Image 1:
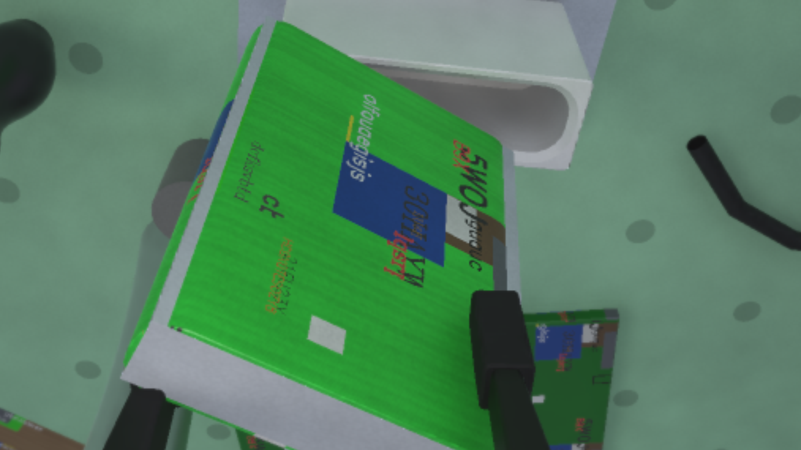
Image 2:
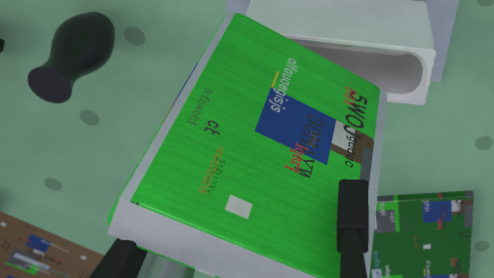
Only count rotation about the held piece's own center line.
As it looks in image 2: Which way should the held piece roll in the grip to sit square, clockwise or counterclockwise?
counterclockwise

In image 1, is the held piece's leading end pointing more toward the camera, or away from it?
away

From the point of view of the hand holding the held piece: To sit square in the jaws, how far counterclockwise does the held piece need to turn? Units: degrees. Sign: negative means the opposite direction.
28

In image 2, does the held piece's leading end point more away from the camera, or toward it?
away
